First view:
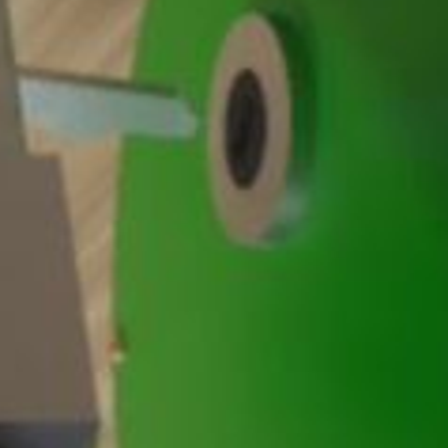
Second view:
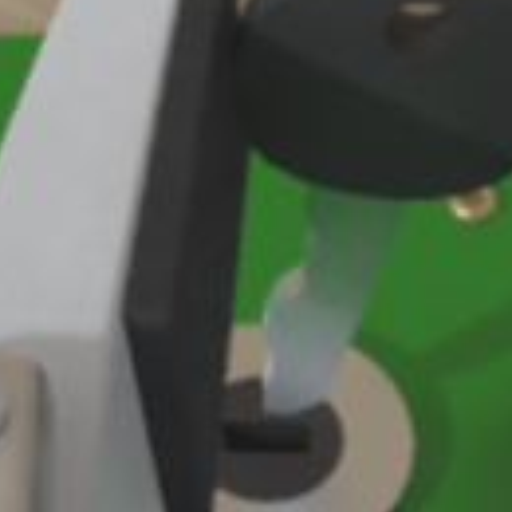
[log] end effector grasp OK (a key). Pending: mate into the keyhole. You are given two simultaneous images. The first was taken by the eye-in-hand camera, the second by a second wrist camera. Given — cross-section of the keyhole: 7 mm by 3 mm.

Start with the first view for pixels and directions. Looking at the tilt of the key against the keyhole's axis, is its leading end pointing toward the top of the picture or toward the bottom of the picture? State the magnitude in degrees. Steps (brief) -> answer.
Leading end at (191, 121)
10 mm back along its center line: (99, 109)
If it were straight, that would be at (93, 118)
The difference has a component of 8.6 px toward the top of the picture
At about 10.22 px/mm, that's 8.6 / 10.22 = 0.8 mm
Its tail end leans asin(0.8 / 10) = 5° that way, so its leading end points toward the bottom of the picture
Answer: Down, 5°
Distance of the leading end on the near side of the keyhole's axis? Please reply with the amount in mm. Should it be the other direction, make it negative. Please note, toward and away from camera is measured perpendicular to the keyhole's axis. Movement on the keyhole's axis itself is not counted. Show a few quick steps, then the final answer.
The first view: leading end at (191, 121), keyhole at (244, 129)
The second view: leading end at (277, 399), keyhole at (266, 437)
Let g be the gap along the axis, d the offset away from the first view's camera, and s the offset downward in the first view
s ≈ -0.5 mm
In the first view it looks 5.1 mm out along the axis: 0.94 g + 0.34 d = 5.1
In the second view it looks 0.8 mm across the axis (right is positive): -0.55 d - 0.83 s = 0.8
Solving: g = 5.7 mm, d = -0.7 mm
Answer: 0.7
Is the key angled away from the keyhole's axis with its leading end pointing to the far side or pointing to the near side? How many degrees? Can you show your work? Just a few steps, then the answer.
Leading end at (191, 121)
10 mm back along its center line: (99, 109)
If it were straight, that would be at (93, 118)
The difference has a component of 3.9 px to the near side
At about 2.27 px/mm, that's 3.9 / 2.27 = 1.7 mm
Its tail end leans asin(1.7 / 10) = 10° that way, so its leading end points to the far side
Answer: Far side, 10°
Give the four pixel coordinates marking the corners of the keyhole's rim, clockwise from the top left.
(248, 91), (256, 108), (240, 166), (232, 148)
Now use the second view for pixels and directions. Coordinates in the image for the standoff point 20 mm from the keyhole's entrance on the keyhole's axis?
(268, 279)
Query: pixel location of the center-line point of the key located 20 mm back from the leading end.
(331, 255)
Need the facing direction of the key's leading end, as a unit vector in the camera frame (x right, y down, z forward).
[-0.24, 0.73, 0.64]
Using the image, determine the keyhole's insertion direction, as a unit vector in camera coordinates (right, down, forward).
[-0.07, 0.81, 0.59]
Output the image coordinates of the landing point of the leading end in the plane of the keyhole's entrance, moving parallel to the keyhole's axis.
(276, 439)
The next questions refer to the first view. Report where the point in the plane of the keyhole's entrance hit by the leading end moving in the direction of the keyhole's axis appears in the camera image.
(246, 123)
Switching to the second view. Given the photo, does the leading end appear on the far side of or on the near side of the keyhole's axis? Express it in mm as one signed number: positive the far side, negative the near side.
-0.2
